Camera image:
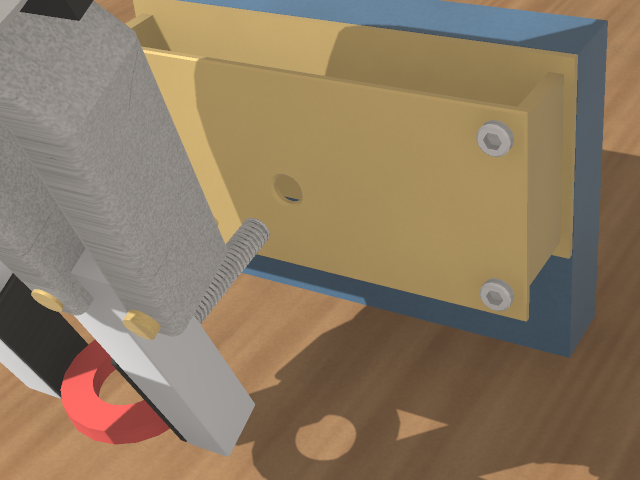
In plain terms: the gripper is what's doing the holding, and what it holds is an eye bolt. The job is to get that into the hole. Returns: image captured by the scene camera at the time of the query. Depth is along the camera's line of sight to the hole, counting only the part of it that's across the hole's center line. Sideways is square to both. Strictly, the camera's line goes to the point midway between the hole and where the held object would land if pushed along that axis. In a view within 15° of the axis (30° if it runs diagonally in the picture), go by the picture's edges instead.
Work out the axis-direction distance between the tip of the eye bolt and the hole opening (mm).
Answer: 11 mm
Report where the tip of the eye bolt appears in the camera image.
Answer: [257, 228]
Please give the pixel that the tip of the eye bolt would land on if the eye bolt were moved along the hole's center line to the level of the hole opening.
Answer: [286, 201]
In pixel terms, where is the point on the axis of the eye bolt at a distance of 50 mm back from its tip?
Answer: [107, 415]
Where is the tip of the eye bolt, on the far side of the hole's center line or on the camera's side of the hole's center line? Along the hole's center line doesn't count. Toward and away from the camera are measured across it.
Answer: far side
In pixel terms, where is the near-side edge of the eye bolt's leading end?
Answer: [264, 222]
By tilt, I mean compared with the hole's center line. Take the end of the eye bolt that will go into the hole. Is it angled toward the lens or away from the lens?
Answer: Toward the lens
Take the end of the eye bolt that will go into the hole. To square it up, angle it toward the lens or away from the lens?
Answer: Away from the lens
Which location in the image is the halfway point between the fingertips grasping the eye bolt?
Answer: [136, 394]
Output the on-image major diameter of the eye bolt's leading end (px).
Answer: 30 px
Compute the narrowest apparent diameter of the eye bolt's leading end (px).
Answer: 17 px
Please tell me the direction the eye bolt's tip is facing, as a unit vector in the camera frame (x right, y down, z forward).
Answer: [0.48, -0.64, 0.60]
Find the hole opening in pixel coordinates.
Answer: [286, 190]
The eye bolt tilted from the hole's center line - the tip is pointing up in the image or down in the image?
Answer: up
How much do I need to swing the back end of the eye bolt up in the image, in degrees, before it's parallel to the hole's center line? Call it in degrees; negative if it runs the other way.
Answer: 7
